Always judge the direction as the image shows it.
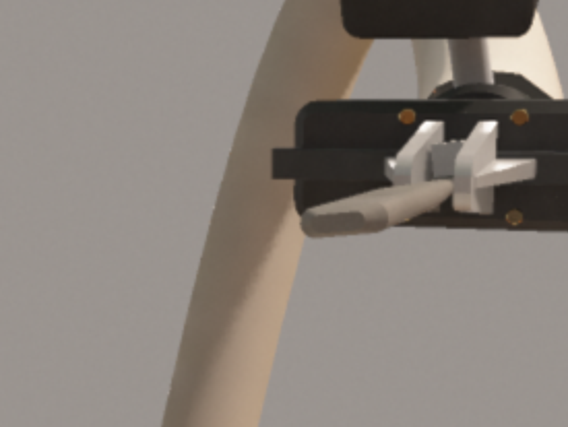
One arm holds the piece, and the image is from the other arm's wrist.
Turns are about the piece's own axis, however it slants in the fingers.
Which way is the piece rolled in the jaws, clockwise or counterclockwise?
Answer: counterclockwise
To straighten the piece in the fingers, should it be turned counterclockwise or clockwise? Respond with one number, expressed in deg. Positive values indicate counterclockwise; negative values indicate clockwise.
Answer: -7
